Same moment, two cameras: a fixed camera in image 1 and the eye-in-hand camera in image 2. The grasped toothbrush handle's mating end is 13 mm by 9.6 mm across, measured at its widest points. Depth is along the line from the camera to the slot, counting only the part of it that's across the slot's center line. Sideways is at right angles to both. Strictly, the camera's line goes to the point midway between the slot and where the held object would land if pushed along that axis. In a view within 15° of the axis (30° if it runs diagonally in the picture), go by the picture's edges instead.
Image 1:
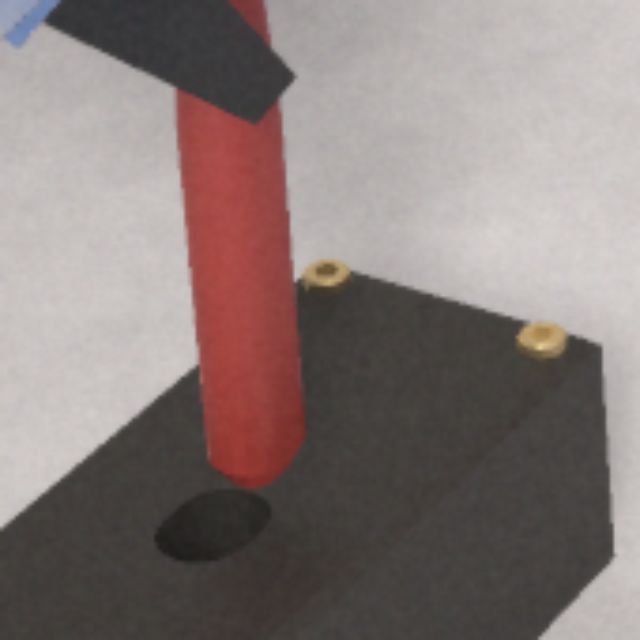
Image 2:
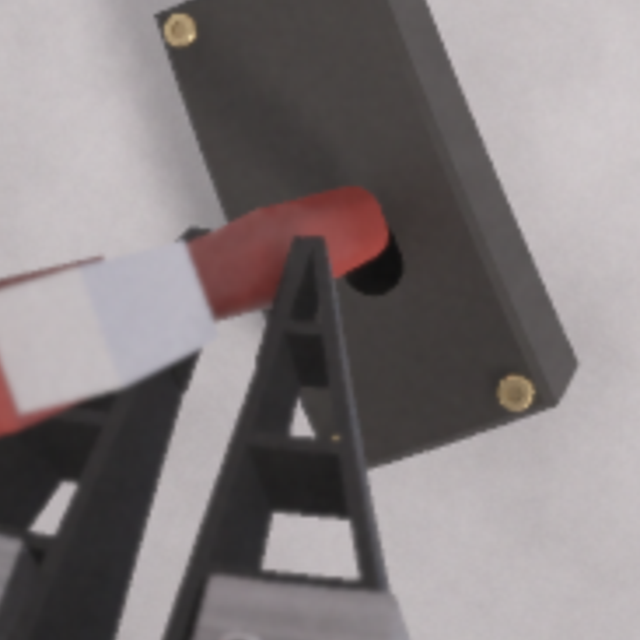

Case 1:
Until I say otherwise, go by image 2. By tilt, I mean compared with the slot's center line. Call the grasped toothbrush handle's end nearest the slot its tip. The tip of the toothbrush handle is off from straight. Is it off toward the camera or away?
away
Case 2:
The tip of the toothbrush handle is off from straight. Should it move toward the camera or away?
toward
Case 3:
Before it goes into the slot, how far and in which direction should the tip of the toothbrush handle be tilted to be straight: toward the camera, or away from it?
3° toward the camera
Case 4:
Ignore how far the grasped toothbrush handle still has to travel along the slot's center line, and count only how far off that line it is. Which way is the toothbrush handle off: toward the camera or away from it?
Toward the camera, 3 mm.
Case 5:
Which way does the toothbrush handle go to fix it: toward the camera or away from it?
Away from the camera, 3 mm.
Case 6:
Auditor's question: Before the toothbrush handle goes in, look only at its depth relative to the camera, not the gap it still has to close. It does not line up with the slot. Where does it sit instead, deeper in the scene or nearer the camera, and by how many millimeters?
Nearer the camera, 3 mm
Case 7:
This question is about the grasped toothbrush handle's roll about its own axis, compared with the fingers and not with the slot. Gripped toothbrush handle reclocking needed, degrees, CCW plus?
-21°
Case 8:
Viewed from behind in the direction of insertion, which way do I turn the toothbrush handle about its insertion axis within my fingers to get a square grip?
Clockwise
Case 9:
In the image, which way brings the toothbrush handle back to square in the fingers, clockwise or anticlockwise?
clockwise
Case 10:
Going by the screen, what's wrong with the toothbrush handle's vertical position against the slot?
It's high
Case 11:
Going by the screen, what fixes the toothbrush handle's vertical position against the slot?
Bring it lower
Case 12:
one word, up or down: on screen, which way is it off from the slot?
up
